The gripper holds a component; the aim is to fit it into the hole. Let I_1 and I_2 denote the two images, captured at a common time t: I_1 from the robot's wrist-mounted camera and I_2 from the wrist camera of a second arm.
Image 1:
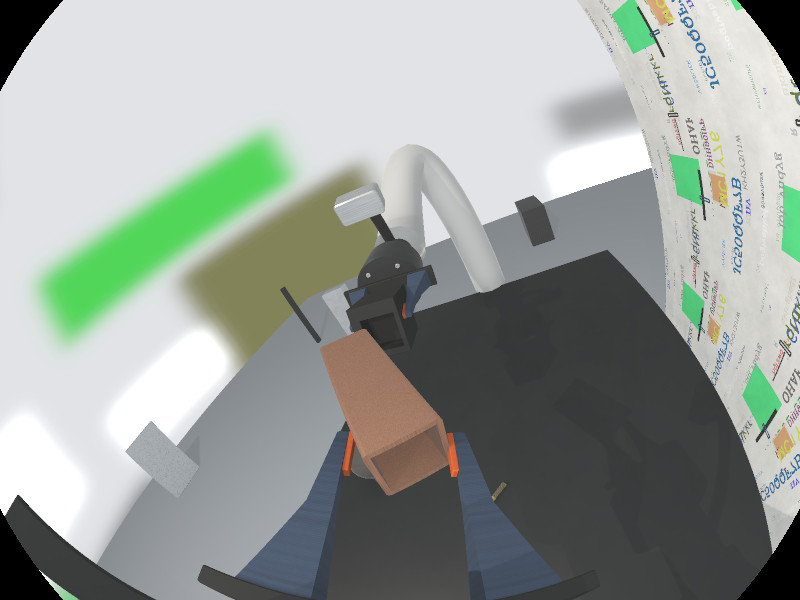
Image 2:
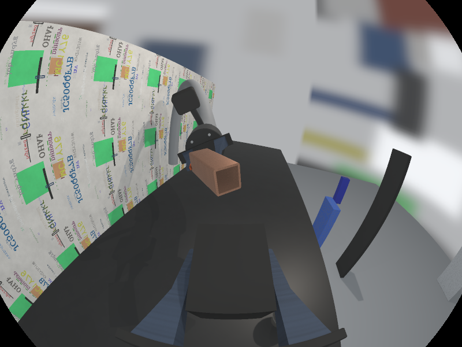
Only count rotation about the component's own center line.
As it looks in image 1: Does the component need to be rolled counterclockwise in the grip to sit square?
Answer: no
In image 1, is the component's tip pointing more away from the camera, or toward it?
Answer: away
